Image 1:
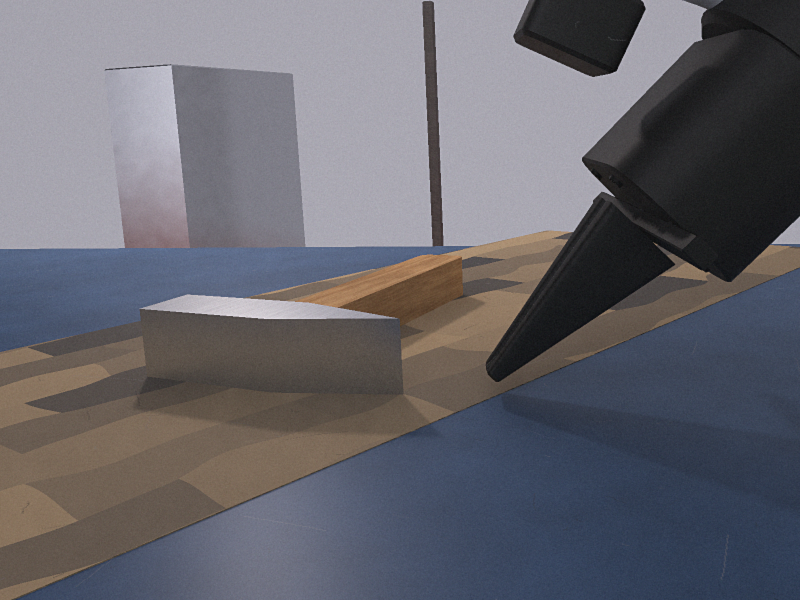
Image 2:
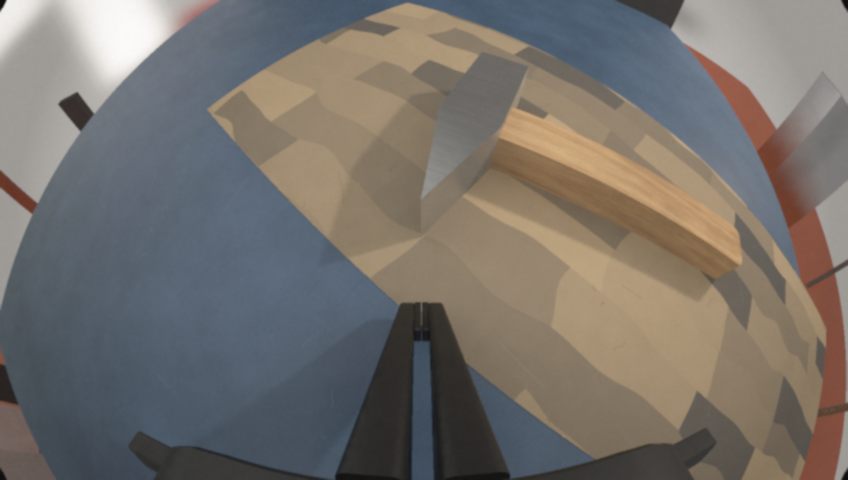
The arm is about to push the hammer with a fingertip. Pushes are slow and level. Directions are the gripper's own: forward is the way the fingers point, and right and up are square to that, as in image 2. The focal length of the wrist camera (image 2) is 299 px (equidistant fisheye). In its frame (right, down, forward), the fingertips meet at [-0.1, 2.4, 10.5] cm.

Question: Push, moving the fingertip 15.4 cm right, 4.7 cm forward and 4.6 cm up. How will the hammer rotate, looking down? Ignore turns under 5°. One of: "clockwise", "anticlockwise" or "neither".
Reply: anticlockwise
